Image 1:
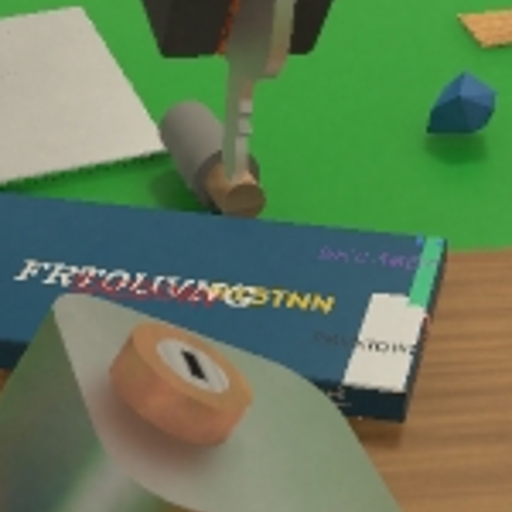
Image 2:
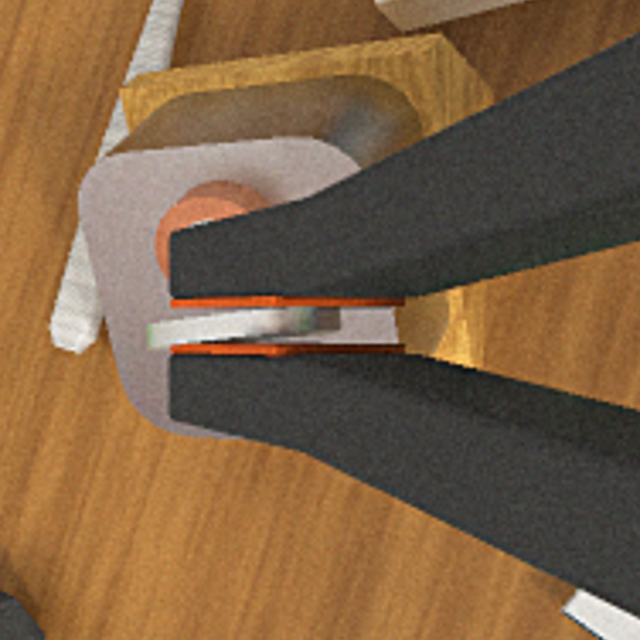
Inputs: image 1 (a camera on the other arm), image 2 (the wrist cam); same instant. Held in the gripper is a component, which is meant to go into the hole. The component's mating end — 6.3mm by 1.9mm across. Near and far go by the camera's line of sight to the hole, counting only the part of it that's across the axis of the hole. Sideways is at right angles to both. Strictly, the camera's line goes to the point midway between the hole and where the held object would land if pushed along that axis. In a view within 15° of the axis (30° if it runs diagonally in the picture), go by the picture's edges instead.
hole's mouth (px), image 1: (193, 365)
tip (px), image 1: (233, 179)
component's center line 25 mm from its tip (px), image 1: (247, 26)
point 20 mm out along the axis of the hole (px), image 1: (264, 257)
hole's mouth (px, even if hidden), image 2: (213, 253)
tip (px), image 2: (324, 328)
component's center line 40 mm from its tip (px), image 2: (208, 328)
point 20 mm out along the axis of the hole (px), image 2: (166, 308)
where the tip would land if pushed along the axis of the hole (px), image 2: (366, 264)
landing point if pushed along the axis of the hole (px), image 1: (166, 285)
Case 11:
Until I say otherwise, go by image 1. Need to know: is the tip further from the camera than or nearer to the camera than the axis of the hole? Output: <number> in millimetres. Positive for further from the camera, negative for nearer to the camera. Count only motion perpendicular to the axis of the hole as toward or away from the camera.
22.6
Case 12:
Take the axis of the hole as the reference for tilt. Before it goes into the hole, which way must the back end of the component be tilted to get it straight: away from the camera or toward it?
The back end must be tilted 15° away from the camera.
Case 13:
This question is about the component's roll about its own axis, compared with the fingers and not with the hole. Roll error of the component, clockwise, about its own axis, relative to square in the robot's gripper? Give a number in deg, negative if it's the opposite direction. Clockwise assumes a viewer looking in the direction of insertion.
-7
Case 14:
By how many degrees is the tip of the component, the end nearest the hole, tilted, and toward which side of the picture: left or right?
24° to the right
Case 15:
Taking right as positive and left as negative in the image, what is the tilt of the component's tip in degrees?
24°
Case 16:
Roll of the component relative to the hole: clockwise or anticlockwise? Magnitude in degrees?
anticlockwise, 7 degrees
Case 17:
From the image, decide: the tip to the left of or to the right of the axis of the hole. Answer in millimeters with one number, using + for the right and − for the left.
-10.2
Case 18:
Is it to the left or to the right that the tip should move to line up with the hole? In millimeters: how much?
right, 10.2 mm
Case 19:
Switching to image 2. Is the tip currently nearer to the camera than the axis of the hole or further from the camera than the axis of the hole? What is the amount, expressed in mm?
nearer, 14.3 mm
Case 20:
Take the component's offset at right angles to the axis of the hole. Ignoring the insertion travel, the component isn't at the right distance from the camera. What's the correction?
Move it farther from the camera.
